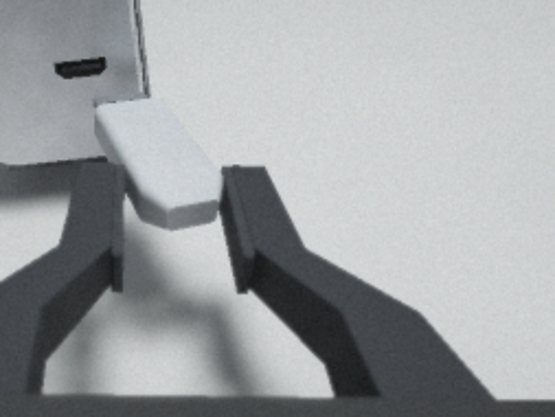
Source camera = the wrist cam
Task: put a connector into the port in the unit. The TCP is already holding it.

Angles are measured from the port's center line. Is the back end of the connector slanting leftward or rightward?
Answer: It slants rightward.

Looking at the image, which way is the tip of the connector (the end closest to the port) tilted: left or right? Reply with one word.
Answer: left

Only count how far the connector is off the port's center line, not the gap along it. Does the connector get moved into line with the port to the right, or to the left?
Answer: left

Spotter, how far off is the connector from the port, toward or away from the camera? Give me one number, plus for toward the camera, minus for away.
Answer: -3.8 mm

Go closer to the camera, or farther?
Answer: Closer.

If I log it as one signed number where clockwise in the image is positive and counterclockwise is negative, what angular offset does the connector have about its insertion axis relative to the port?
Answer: 8°

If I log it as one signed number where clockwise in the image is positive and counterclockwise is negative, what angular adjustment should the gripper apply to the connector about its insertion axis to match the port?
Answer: -8°
